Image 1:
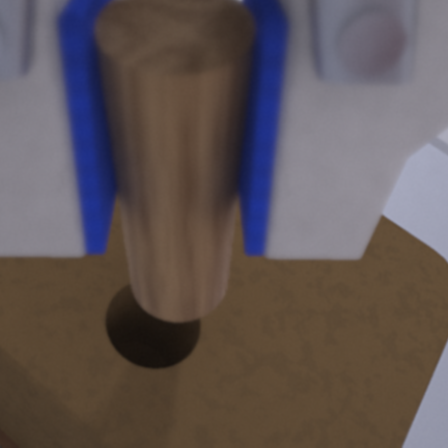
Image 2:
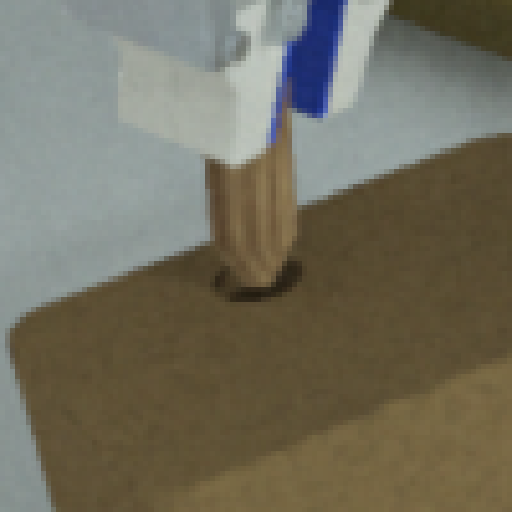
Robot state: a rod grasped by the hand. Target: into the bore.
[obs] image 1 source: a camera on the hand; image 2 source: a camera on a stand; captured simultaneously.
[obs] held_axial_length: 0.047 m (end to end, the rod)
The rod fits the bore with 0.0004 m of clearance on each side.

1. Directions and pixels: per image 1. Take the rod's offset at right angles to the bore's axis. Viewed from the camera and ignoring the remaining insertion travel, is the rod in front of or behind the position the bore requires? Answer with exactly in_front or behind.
behind
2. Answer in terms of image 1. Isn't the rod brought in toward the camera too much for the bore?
No
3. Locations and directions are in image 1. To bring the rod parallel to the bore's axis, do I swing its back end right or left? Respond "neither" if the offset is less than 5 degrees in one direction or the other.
right
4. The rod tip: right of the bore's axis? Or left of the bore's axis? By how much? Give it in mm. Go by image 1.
right, 2.6 mm
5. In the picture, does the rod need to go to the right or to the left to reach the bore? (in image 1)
It needs to go to the left.
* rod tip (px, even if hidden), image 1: [179, 305]
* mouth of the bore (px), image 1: [153, 321]
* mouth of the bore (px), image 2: [258, 278]
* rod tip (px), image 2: [257, 282]
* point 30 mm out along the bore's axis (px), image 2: [219, 99]
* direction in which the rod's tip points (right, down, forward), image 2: [0.05, 0.93, 0.36]
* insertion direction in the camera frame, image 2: [0.16, 0.84, 0.51]
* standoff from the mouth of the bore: 1.5 mm
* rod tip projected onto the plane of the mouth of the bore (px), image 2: [259, 291]
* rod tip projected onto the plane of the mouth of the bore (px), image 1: [177, 310]
